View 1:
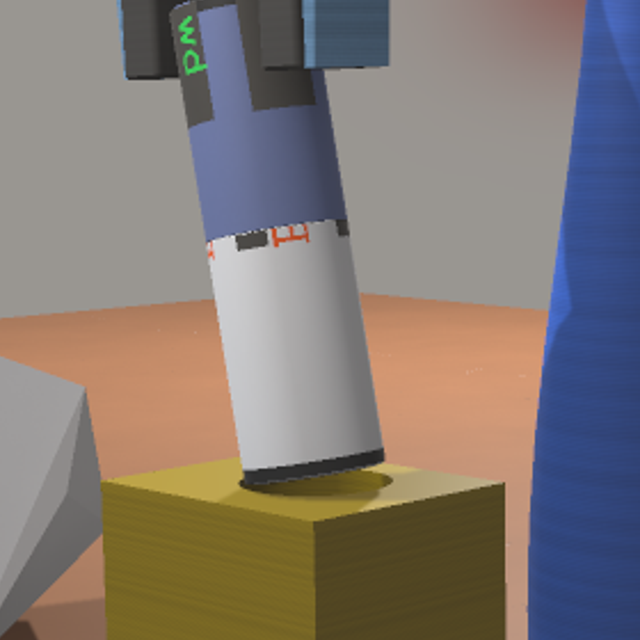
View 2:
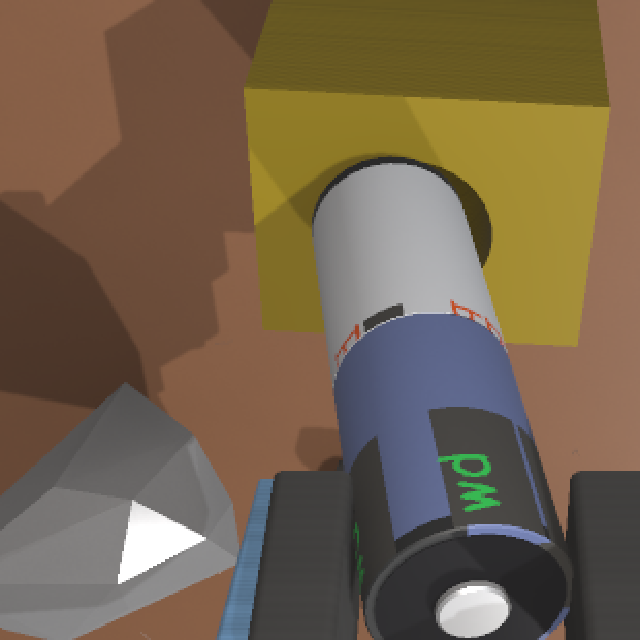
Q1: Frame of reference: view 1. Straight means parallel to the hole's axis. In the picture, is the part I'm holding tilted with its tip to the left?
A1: No

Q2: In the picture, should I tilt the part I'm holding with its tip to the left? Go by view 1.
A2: Yes

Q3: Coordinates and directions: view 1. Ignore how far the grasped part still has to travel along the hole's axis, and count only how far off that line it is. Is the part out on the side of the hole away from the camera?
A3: No

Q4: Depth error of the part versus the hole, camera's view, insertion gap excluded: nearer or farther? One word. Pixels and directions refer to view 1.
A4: nearer

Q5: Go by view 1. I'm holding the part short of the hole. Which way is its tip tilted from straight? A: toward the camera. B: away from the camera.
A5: A
